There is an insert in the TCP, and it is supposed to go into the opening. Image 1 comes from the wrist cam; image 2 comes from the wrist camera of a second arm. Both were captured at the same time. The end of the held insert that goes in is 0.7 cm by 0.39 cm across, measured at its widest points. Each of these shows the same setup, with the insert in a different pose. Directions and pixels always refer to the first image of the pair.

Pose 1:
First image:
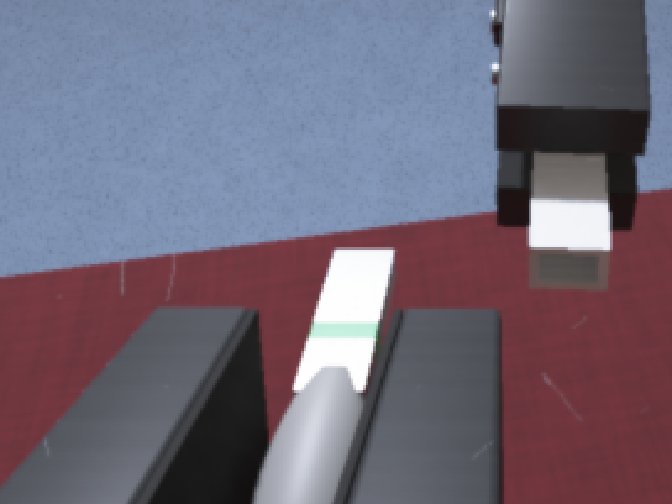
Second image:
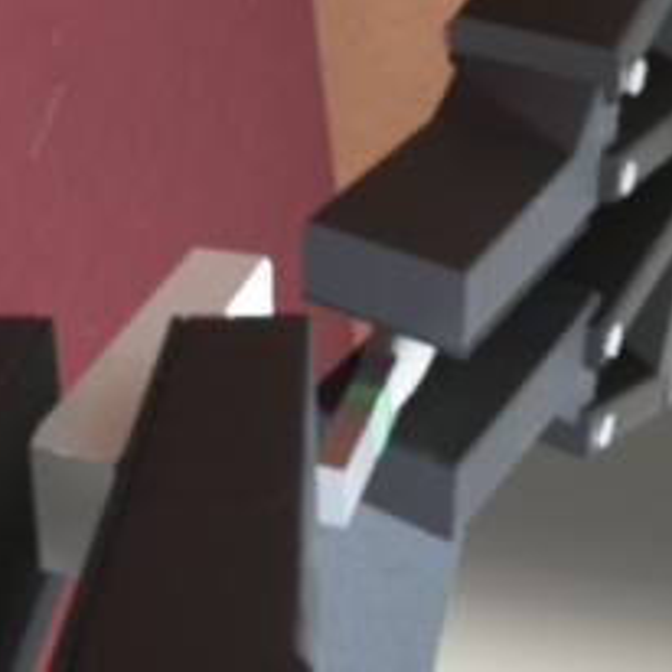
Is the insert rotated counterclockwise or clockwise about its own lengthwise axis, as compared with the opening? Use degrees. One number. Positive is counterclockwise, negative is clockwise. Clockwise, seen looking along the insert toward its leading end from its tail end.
3

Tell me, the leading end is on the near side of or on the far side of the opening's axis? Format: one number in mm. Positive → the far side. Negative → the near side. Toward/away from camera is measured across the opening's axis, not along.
-4.2

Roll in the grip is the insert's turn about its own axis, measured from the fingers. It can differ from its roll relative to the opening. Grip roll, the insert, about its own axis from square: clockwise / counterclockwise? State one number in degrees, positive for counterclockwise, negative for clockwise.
0

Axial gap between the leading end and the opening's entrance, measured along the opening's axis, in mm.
6.4 mm

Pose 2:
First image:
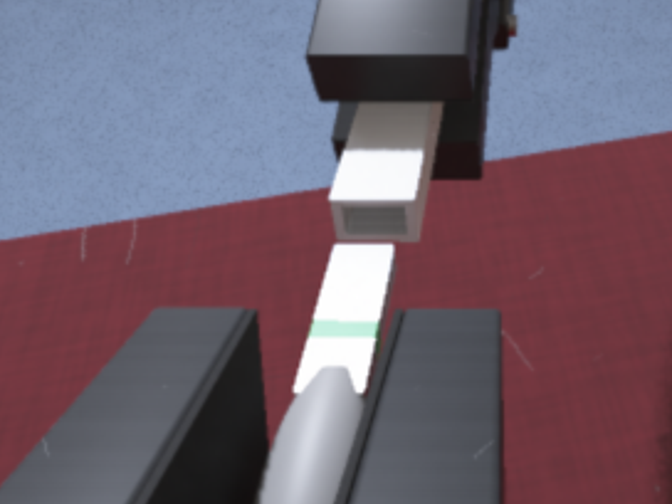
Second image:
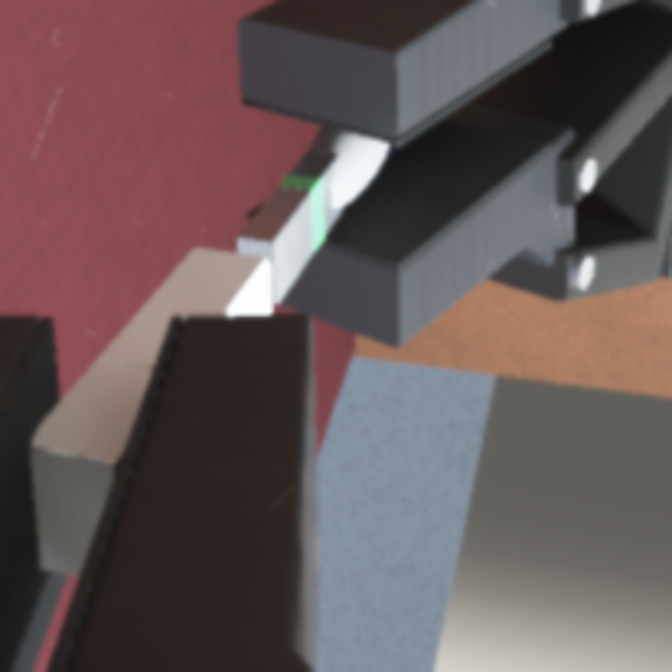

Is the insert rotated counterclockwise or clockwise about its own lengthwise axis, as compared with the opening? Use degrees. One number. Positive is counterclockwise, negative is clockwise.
0

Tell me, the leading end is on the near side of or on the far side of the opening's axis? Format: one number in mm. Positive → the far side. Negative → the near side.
0.0

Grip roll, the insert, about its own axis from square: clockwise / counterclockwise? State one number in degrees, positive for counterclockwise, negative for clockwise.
0

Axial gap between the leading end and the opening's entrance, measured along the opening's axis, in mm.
5.8 mm
